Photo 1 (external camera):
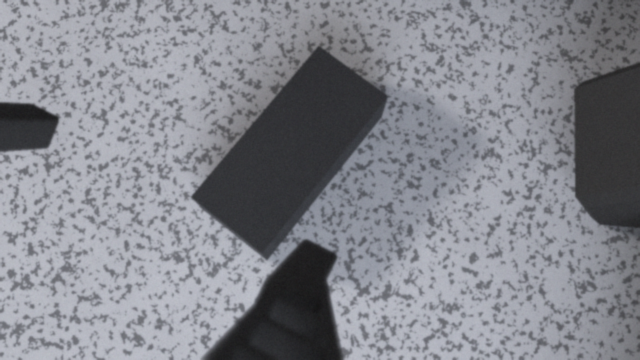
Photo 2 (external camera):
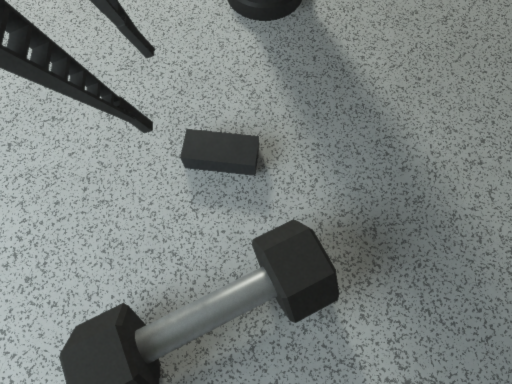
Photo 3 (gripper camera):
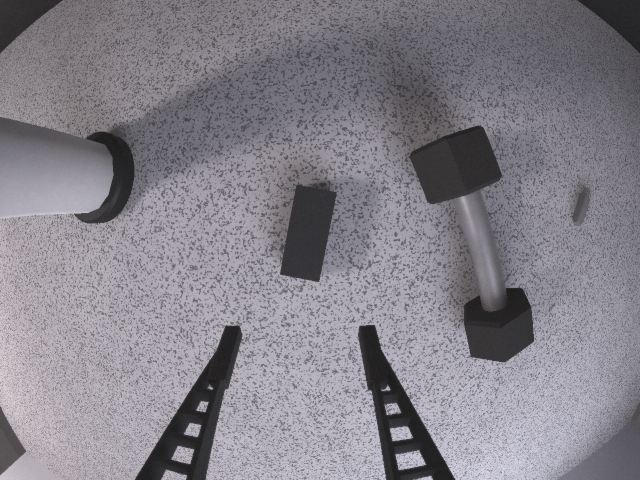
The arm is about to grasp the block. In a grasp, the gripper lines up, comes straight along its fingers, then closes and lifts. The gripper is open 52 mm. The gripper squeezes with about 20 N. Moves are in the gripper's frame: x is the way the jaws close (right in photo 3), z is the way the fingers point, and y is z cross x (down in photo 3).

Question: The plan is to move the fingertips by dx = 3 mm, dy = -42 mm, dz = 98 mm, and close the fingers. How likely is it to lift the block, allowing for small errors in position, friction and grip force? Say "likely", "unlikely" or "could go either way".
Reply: unlikely

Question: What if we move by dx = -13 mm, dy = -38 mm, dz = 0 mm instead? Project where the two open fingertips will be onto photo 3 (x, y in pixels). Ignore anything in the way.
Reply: (195, 258) and (330, 256)

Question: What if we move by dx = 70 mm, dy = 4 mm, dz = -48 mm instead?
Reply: (423, 425) and (533, 392)

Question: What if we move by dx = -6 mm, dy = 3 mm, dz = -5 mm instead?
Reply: (228, 342) and (345, 343)

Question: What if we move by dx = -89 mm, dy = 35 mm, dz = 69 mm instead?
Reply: (164, 296) and (222, 299)

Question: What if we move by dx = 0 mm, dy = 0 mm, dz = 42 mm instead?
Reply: (257, 280) and (348, 279)

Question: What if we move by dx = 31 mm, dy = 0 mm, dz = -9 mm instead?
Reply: (309, 347) and (429, 339)

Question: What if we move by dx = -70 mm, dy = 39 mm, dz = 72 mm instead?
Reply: (186, 298) and (247, 301)
